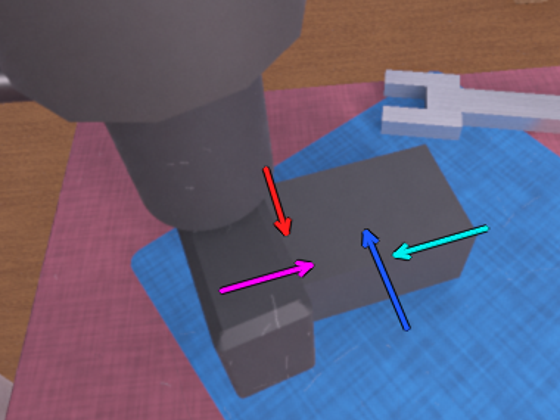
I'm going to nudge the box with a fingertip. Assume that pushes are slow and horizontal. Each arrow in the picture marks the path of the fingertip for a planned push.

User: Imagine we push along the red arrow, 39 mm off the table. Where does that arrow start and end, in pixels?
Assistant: From (266, 169) to (286, 232)

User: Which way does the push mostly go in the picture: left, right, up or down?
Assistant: down

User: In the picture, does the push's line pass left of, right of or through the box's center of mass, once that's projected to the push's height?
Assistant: Left of it

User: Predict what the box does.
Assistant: It slides, and turns counterclockwise by about 25° (seen from above).
